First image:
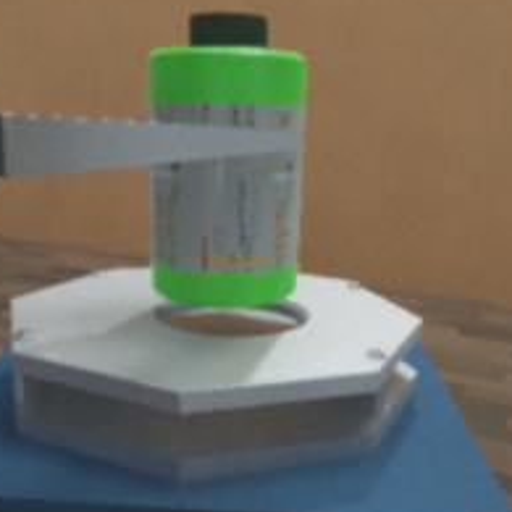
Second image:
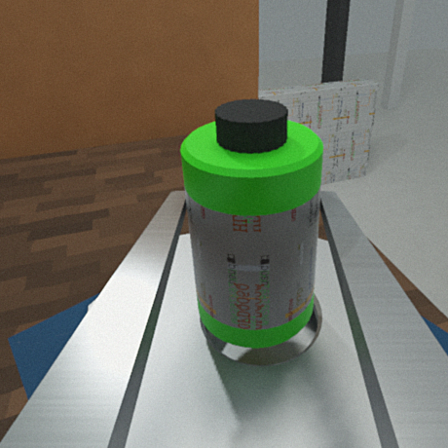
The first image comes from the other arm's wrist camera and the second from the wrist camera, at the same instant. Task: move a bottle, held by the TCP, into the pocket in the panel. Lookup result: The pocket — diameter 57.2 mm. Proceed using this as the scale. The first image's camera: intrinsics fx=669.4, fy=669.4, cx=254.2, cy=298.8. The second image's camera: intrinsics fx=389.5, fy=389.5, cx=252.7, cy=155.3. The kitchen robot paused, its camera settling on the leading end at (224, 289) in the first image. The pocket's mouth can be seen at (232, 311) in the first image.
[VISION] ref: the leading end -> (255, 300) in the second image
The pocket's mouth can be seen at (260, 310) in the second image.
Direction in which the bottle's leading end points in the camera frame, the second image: [0.02, 0.90, 0.43]
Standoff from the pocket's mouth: 8.6 mm

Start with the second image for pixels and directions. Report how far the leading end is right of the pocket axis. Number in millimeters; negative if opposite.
-2.7

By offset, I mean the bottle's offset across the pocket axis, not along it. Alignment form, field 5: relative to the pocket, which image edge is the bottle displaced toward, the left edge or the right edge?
Left edge

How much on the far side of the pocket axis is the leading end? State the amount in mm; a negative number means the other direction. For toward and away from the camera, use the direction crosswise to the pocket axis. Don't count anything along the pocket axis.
-2.1

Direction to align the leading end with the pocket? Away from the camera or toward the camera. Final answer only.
Away

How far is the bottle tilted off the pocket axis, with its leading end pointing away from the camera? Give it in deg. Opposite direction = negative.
0
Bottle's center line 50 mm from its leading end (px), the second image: (253, 215)
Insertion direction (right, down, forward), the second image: [0.00, 0.90, 0.43]
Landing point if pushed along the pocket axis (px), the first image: (223, 311)
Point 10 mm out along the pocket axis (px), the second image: (260, 295)
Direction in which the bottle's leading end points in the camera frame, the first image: [-0.03, 0.97, 0.26]
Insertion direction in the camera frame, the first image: [-0.03, 0.96, 0.27]
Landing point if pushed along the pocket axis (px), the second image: (255, 313)
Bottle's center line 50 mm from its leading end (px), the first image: (226, 157)
